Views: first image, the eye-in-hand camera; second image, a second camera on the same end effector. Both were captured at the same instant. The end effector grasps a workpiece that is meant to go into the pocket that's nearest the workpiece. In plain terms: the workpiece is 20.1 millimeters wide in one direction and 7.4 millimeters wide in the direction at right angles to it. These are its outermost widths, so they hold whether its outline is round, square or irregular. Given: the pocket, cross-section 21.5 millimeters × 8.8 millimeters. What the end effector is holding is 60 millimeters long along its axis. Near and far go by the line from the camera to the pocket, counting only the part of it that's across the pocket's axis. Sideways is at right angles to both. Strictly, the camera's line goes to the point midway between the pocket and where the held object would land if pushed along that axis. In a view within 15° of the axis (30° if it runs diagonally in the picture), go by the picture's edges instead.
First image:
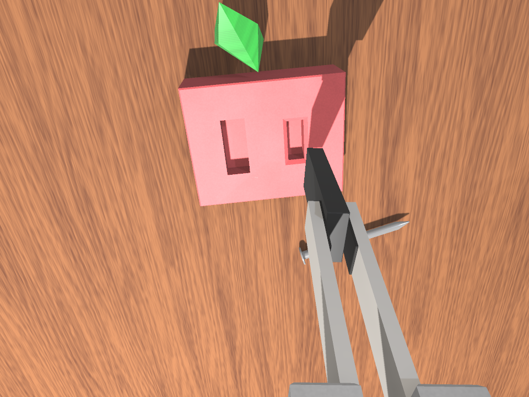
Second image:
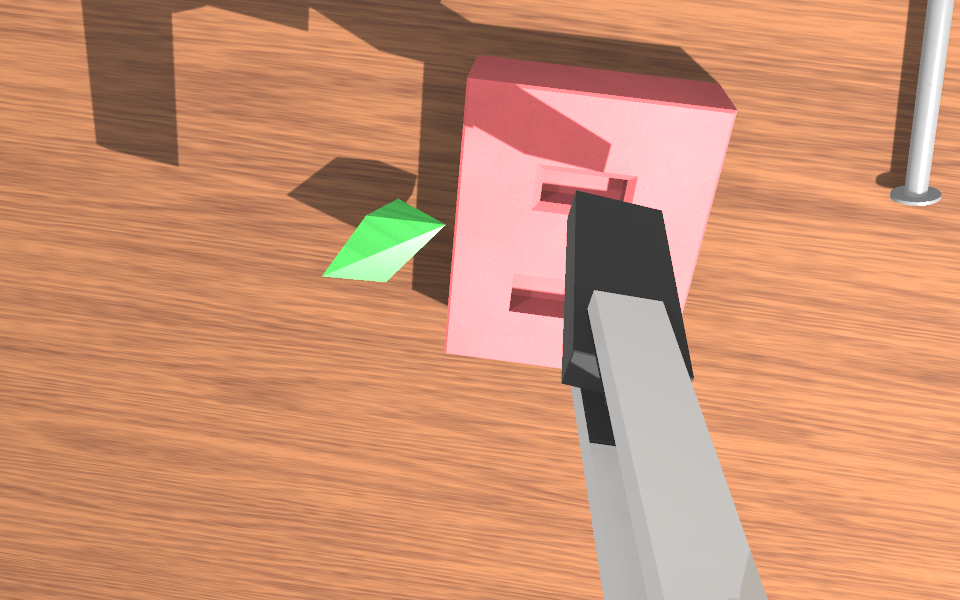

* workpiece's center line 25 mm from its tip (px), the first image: (320, 191)

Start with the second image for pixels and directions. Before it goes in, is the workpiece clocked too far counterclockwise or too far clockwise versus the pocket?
clockwise
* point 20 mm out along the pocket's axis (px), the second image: (584, 225)
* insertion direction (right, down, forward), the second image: [0.10, -0.50, 0.86]
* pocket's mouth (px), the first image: (296, 141)
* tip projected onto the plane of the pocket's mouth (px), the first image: (305, 151)

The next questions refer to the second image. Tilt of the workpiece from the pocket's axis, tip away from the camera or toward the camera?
toward

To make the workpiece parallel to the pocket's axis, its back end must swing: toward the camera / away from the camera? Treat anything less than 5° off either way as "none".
none

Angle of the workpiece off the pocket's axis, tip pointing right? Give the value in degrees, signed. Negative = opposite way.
1
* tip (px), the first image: (312, 167)
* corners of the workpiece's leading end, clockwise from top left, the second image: (575, 189), (662, 210), (651, 237), (567, 217)

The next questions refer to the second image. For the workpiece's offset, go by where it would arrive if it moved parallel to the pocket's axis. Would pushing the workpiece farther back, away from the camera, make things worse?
No
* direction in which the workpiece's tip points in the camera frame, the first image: [-0.01, -0.47, 0.88]
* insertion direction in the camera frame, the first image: [-0.07, -0.47, 0.88]
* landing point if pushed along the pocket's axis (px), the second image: (609, 179)
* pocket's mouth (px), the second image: (583, 193)

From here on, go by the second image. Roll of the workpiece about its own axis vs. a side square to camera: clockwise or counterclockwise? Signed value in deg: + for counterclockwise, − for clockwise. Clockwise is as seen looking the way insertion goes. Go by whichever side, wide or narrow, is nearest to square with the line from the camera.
-21
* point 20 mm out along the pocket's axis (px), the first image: (302, 155)
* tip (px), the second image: (614, 213)
